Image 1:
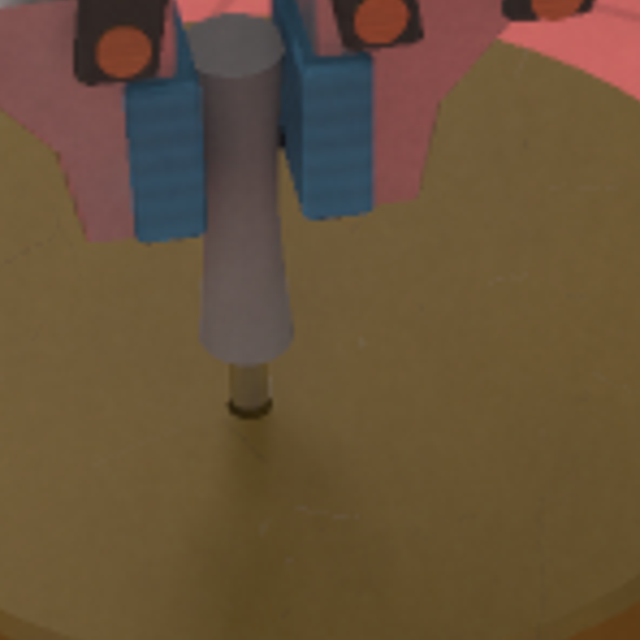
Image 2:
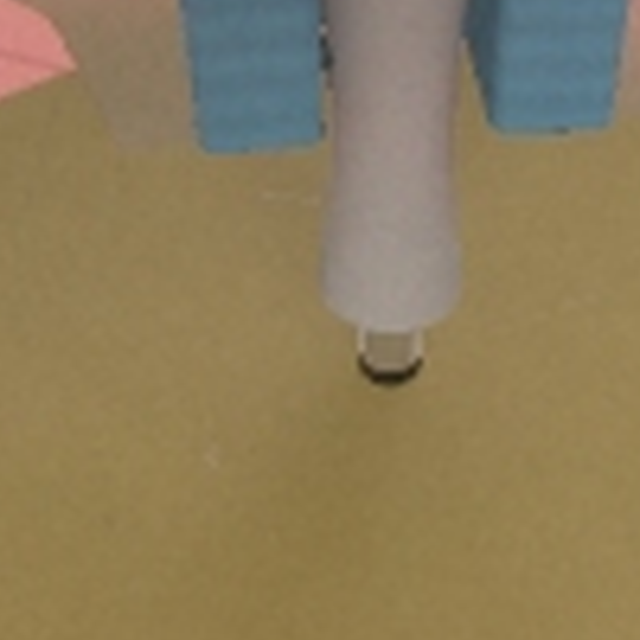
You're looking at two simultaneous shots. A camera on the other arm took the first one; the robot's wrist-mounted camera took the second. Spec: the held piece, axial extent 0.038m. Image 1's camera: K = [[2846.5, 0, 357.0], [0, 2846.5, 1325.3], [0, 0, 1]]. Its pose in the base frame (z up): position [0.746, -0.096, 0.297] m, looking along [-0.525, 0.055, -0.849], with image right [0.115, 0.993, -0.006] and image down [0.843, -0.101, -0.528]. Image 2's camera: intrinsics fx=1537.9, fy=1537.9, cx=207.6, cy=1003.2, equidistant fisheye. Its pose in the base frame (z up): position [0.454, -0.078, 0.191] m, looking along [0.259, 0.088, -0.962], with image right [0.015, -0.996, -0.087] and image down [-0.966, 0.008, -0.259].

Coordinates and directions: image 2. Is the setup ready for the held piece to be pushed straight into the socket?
Yes. It's lined up and straight, so push it straight in.
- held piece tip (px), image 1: (249, 395)
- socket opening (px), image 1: (250, 404)
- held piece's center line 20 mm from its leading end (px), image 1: (241, 220)
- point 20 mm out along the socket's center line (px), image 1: (241, 230)
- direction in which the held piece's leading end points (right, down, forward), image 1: [0.01, 0.53, 0.85]
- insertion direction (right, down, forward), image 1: [0.01, 0.53, 0.85]
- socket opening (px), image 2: (388, 361)
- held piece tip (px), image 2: (389, 351)
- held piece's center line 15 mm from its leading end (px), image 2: (391, 197)
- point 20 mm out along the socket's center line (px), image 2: (391, 151)
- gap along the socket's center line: 1.1 mm
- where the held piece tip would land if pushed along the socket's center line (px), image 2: (388, 361)
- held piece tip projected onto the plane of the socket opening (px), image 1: (250, 404)
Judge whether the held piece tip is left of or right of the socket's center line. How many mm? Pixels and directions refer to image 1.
0.0 mm
